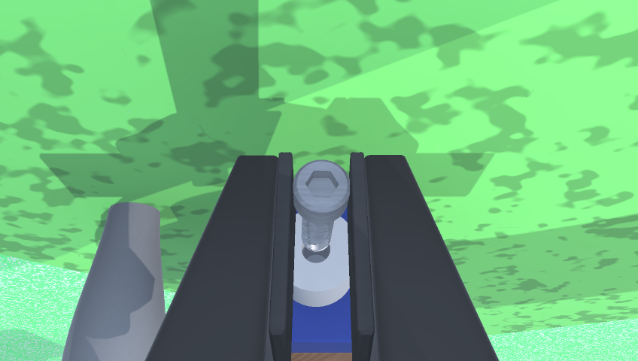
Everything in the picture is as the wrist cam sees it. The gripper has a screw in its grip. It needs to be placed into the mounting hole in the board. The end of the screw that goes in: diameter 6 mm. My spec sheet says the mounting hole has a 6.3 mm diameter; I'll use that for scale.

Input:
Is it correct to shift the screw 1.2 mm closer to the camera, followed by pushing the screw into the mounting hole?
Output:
No. That move goes the wrong way. Swing the screw's rear end 2 degrees left, pivoting on its tip. Move the screw 1.2 mm farther from the camera. Then guide it straight in.
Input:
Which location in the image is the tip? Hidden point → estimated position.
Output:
[316, 238]
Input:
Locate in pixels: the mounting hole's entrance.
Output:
[316, 249]
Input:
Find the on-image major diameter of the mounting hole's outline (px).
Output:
29 px
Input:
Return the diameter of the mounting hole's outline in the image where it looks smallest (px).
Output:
27 px
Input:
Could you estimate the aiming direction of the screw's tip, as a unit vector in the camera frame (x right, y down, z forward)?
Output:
[-0.04, 0.41, 0.91]
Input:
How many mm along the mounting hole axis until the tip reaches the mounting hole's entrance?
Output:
11.3 mm
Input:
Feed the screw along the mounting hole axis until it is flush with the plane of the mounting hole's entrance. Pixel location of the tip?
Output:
[316, 254]
